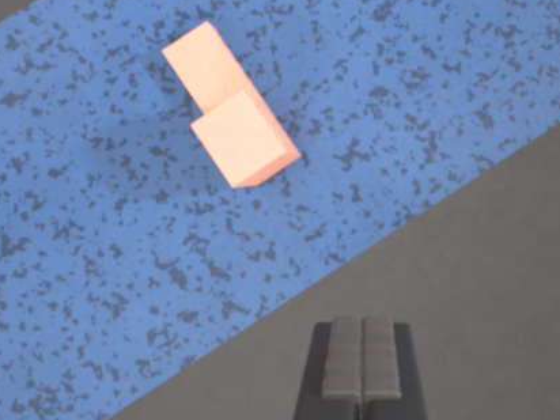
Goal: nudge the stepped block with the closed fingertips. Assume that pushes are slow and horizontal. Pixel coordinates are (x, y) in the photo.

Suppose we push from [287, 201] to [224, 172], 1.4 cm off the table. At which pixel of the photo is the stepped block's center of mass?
[241, 123]

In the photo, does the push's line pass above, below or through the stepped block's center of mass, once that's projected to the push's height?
Below it

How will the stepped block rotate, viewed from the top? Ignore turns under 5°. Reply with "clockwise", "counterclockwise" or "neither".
clockwise
